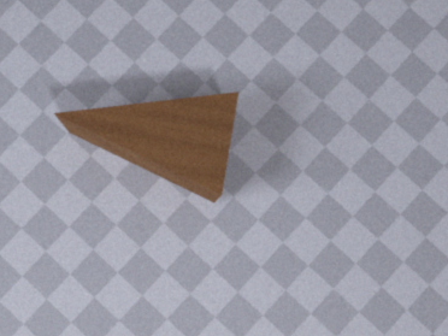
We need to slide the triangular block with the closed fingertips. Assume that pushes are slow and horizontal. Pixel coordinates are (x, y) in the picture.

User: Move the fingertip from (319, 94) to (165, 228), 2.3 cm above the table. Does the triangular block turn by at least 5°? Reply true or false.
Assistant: true
